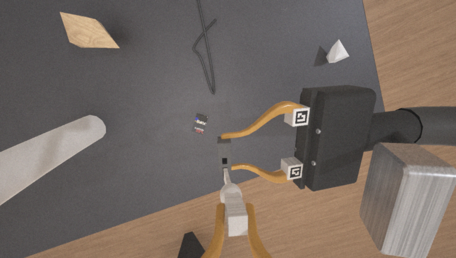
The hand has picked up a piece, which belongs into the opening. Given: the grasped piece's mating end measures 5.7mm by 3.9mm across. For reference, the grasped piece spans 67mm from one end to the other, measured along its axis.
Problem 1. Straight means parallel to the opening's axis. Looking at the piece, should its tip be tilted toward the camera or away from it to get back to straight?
toward
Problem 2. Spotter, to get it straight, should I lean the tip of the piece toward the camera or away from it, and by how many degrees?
Toward the camera, 10°
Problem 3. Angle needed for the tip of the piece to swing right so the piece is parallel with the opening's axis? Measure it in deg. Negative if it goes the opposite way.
5
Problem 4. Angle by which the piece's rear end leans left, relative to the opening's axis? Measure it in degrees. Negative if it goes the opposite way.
-5
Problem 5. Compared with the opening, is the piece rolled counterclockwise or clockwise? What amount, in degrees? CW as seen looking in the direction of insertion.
Unclear from this view: probably between 21° clockwise and 21° counterclockwise. I'd look again from closer, or from another side.
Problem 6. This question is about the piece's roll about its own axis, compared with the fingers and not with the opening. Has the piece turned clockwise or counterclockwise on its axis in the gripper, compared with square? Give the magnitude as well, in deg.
Unclear from this view: probably between 13° clockwise and 29° counterclockwise. A closer look or another angle would help.
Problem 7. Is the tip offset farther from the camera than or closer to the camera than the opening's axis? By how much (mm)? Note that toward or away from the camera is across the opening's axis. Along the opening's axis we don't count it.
Closer, 4.1 mm
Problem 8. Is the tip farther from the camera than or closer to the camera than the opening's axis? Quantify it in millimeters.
Closer, 4.1 mm
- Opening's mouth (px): (224, 161)
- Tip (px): (224, 170)
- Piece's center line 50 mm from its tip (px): (233, 206)
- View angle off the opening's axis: 30°
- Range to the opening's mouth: 18.2 cm
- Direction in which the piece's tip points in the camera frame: [-0.10, -0.19, 0.98]
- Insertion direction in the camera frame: [-0.02, -0.35, 0.93]
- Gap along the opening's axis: 22.1 mm
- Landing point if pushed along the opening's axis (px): (224, 157)
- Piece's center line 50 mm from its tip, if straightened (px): (226, 219)
